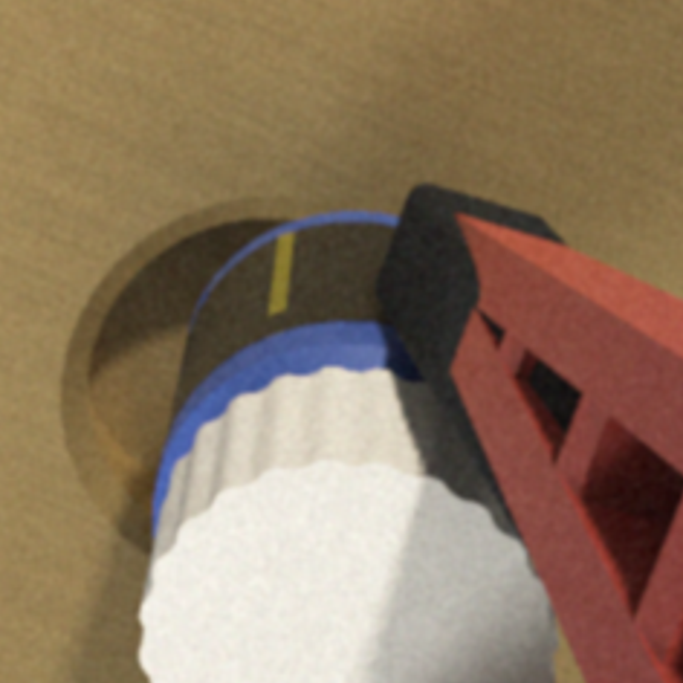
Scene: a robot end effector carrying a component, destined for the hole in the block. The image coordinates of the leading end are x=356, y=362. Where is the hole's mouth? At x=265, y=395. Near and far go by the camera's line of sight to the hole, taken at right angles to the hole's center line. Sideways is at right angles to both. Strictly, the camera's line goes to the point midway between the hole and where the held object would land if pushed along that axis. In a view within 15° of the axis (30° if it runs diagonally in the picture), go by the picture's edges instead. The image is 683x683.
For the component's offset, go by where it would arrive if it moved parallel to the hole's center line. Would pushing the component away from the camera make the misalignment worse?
No

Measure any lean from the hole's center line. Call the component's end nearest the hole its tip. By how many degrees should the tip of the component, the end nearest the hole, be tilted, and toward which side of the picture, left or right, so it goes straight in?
11.1° to the left

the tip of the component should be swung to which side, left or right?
left
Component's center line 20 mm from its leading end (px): x=351, y=493
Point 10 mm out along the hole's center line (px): x=287, y=446
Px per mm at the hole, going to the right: 14.7
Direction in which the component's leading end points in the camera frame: [0.17, -0.31, 0.94]
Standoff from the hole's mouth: 0.76 cm
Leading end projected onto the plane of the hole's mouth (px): x=336, y=327
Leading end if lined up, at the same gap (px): x=281, y=433
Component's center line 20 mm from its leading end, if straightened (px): x=416, y=471
